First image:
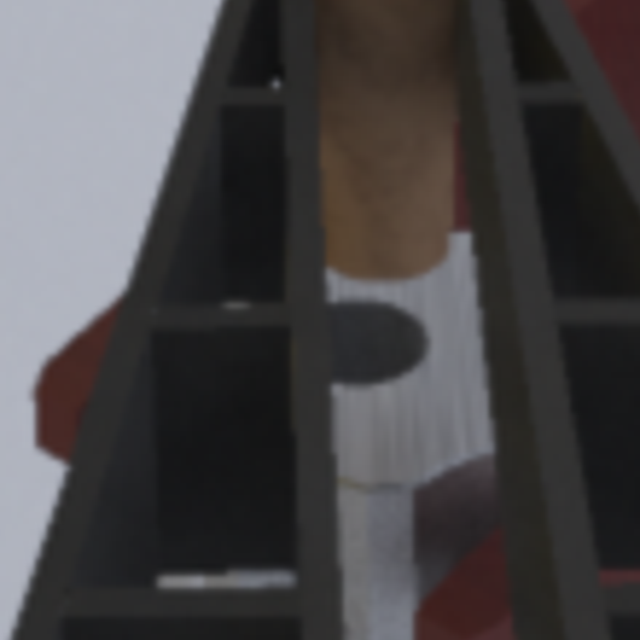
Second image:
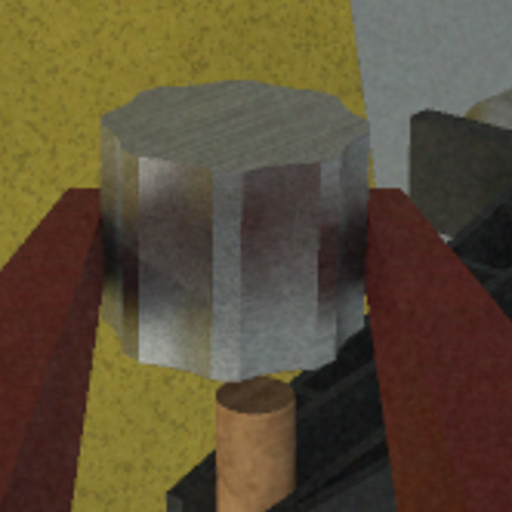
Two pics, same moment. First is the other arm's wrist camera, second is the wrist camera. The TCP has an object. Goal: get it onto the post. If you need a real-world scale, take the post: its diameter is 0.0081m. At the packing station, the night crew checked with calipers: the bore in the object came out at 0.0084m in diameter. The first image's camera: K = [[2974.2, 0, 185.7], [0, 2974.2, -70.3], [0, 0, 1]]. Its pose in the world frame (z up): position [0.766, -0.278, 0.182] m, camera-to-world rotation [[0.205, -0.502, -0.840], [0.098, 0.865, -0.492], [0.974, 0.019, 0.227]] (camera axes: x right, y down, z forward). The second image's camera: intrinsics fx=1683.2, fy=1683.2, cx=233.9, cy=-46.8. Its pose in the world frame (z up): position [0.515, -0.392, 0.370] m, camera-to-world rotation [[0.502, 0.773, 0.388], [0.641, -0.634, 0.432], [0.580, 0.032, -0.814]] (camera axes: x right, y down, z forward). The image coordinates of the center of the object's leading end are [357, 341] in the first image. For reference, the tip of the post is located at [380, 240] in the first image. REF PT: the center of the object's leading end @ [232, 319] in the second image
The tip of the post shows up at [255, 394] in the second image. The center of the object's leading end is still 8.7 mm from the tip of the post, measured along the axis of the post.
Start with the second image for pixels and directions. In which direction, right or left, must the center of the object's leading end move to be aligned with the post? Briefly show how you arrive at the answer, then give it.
Leading end at [232, 319], post at [255, 394]
Gap along the axis ≈ 8.7 mm
Pushed straight on, it lands at [233, 398]
Its miss has a component of 21.3 px left
Scale that way ≈ 9.76 px/mm
Offset = 21.3 / 9.76 = 2.2 mm
Answer: Right
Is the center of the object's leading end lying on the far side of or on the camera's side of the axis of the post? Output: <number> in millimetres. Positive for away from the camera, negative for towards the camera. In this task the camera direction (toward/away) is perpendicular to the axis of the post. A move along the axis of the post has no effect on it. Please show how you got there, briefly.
The second image: leading end at [232, 319], post at [255, 394]
The first image: leading end at [357, 341], post at [380, 240]
Let g be the gap along the axis, d the offset away from the second image's camera, and s the offset to the right in the second image
s ≈ -2.2 mm
In the second image it looks 7.4 mm out along the axis: 0.88 g + 0.47 d = 7.4
In the first image it looks -1.3 mm across the axis (right is positive): -0.63 d + 0.77 s = -1.3
Solving: g = 8.7 mm, d = -0.6 mm
Answer: -0.6
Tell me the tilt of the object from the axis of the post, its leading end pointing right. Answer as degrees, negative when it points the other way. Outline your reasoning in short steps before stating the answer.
Leading end at [232, 319]
20 mm back along its center line: [234, 132]
If it were straight, that would be at [230, 131]
The difference has a component of 4.7 px right
At about 10.18 px/mm, that's 4.7 / 10.18 = 0.5 mm
Its tail end leans asin(0.5 / 20) = 1° that way, so its leading end points left
Answer: -1
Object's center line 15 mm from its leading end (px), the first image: [362, 538]
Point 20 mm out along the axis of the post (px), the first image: [376, 512]
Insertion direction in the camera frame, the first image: [-0.02, -0.87, -0.50]
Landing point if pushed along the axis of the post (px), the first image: [358, 220]
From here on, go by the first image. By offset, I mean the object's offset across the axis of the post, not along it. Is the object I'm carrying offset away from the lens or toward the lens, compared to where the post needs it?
It's offset away from the lens.
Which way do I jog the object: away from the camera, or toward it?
toward
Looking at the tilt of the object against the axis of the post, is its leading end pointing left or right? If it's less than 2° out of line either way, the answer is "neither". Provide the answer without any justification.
neither
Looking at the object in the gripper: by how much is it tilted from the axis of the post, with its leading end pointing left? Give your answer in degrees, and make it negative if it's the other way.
1
